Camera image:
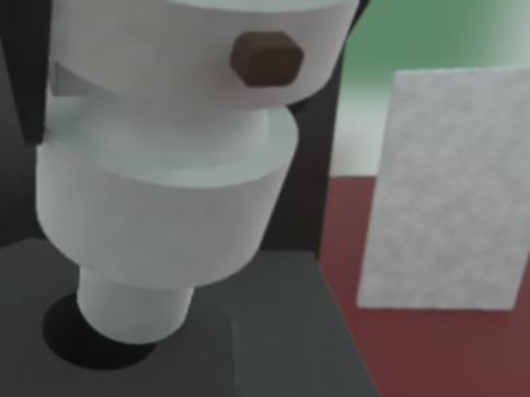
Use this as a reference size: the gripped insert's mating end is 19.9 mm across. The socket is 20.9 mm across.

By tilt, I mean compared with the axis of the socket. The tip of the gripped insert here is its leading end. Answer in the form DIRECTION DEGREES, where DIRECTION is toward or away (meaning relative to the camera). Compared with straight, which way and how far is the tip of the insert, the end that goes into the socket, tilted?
away 5
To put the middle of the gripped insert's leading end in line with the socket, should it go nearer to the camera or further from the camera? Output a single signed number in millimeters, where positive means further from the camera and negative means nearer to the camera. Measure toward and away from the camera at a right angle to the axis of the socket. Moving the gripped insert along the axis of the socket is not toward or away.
-5.7
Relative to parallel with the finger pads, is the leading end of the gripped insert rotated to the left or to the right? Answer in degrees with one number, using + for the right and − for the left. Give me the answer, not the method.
1
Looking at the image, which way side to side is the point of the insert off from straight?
Left
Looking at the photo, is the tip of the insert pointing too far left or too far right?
It's pointing too far left.
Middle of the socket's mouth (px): [100, 327]
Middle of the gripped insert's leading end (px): [132, 304]
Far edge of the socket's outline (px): [105, 290]
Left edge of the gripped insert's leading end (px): [80, 296]
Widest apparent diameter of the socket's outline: 118 px
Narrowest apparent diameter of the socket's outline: 80 px
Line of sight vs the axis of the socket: 47°
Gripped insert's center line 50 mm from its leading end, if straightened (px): [172, 2]
